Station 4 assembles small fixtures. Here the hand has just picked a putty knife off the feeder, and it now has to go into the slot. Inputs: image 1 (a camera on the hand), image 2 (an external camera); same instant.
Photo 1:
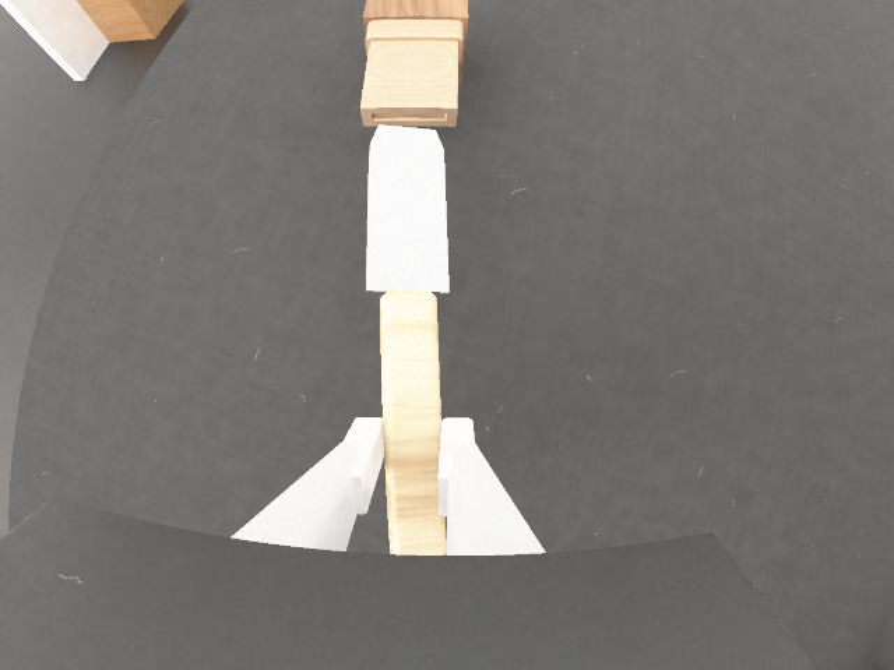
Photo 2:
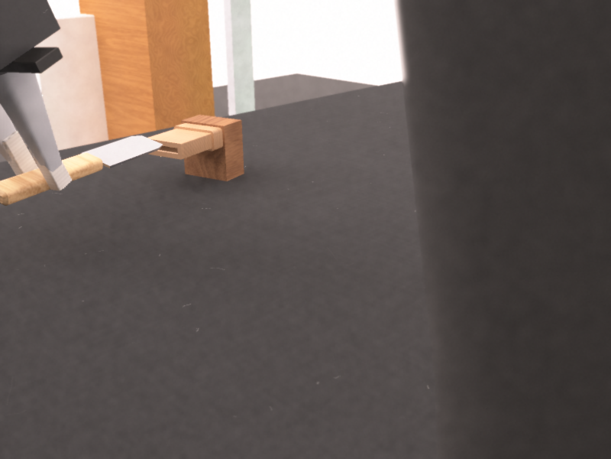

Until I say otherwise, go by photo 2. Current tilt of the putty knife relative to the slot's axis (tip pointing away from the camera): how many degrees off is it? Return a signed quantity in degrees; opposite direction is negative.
3

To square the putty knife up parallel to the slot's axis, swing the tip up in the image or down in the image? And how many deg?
1° down

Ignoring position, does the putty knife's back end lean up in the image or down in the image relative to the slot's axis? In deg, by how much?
1° down

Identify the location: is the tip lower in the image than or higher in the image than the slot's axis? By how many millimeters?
8.1 mm higher

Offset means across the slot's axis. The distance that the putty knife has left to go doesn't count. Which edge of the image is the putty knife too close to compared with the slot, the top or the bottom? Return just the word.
top

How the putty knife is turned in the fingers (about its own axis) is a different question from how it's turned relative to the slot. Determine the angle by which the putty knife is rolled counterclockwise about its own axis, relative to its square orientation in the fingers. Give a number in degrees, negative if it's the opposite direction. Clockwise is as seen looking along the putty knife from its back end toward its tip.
-16

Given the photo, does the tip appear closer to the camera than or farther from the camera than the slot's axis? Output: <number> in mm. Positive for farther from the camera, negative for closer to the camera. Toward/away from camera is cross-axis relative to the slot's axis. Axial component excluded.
-3.4

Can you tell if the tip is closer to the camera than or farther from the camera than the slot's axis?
Closer

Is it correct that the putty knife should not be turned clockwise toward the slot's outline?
Yes

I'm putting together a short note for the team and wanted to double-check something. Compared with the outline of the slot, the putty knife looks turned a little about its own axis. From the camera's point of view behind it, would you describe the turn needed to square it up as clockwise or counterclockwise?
Counterclockwise
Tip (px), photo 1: (407,127)
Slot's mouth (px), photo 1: (409,117)
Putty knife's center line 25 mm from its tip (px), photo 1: (407,193)
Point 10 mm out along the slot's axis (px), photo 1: (407,139)
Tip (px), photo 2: (152,140)
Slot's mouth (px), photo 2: (163,148)
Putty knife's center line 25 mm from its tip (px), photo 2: (128,148)
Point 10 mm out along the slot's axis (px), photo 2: (153,152)
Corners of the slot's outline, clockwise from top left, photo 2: (149,144), (176,148), (177,153), (149,148)
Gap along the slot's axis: 11.1 mm
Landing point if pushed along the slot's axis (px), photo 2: (162,137)
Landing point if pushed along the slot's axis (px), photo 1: (409,102)
